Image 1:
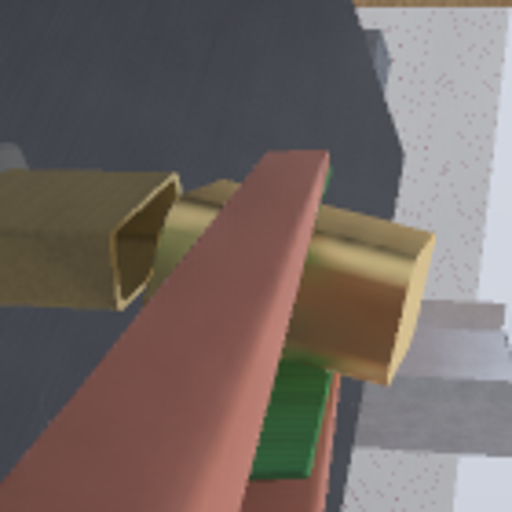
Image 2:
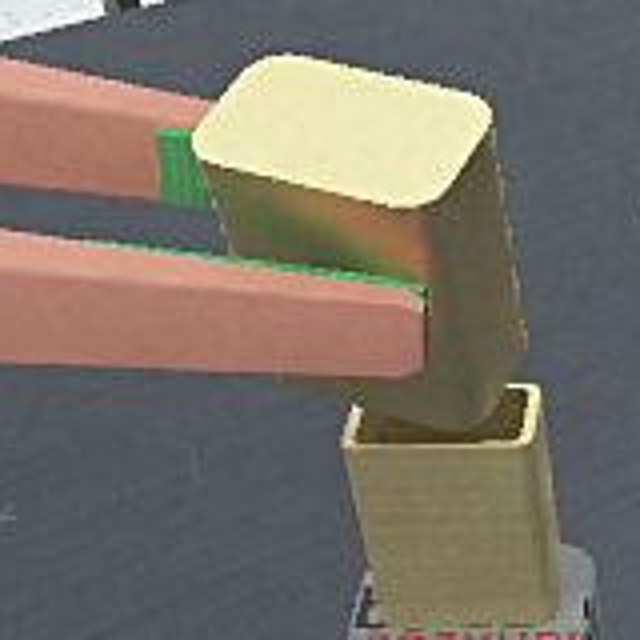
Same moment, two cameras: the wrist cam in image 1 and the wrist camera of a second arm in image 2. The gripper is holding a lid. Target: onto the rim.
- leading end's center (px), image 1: (186, 244)
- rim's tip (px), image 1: (150, 237)
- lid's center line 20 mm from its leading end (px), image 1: (368, 292)
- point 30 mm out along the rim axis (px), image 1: (417, 247)
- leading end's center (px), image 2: (401, 356)
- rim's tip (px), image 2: (442, 415)
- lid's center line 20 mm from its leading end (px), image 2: (355, 178)
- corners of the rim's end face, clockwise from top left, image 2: (359, 386), (542, 383), (531, 446), (338, 449)
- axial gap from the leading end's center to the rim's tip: 0.006 m
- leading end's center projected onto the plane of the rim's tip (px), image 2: (411, 410)
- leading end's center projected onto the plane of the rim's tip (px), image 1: (136, 242)
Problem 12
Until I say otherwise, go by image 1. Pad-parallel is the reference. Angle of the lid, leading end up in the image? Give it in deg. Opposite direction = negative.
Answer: 14
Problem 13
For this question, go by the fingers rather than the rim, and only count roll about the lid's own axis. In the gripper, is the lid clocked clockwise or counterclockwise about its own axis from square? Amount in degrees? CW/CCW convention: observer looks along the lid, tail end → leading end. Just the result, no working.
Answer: clockwise, 18°
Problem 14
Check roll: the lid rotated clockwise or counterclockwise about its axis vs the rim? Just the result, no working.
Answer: clockwise
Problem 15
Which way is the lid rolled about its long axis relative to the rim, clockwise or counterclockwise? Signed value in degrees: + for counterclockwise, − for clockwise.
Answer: -18
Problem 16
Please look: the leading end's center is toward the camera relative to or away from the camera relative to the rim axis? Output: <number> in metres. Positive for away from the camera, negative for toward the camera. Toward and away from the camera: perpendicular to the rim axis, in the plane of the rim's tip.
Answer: -0.003
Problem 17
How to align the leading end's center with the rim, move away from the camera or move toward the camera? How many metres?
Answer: away, 0.003 m
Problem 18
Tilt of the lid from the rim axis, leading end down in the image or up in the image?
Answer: up
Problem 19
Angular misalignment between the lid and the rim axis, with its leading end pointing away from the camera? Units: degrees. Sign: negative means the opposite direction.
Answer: -8
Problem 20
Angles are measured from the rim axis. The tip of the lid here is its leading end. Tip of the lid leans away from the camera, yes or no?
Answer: No
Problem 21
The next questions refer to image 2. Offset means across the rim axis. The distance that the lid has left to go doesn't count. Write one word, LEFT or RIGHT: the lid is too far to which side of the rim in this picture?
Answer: LEFT
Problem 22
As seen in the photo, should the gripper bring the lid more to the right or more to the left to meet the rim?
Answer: It should bring it more to the right.
